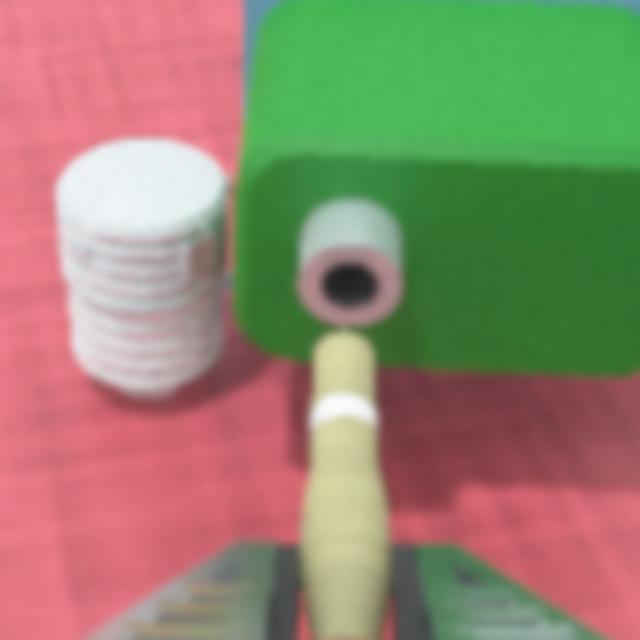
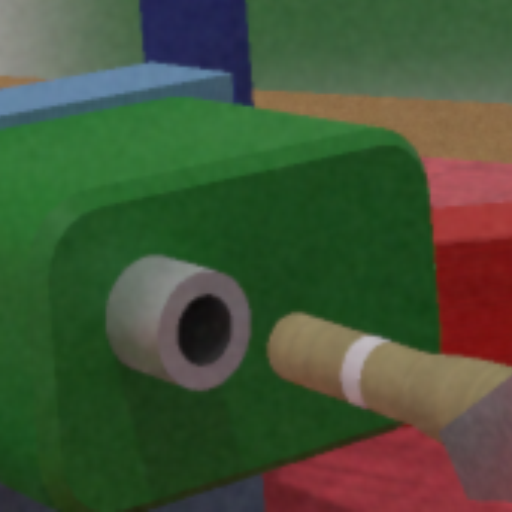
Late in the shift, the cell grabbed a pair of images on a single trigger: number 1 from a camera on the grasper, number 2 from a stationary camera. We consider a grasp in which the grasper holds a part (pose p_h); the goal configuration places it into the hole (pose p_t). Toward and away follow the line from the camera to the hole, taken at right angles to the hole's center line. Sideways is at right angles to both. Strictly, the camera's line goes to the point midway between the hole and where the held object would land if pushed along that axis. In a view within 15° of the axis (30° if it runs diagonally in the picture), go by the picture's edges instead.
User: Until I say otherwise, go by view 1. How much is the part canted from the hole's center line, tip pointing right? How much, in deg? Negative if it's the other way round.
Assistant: -1
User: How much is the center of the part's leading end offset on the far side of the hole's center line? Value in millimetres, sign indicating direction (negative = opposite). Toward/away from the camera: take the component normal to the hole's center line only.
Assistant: -2
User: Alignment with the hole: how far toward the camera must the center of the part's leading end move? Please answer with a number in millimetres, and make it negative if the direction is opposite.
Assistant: -2
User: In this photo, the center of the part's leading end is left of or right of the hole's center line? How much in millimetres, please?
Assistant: 1 mm left
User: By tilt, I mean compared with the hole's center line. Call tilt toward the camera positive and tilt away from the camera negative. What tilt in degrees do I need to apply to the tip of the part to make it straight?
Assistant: -2°
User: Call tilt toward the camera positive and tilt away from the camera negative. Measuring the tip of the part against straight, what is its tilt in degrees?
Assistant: +2°
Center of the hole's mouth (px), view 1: [350, 285]
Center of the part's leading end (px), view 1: [343, 353]
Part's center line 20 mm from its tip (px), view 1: [344, 472]
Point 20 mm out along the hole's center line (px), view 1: [347, 384]
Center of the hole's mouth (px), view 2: [204, 330]
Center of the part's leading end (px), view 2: [291, 345]
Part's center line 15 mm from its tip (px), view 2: [391, 379]
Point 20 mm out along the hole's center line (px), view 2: [321, 367]
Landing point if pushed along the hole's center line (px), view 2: [199, 316]
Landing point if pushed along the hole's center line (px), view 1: [345, 275]
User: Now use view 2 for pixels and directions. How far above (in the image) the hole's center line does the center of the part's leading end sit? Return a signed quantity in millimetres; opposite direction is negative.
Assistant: 1
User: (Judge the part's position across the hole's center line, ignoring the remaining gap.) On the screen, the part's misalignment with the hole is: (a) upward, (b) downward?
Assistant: (a) upward
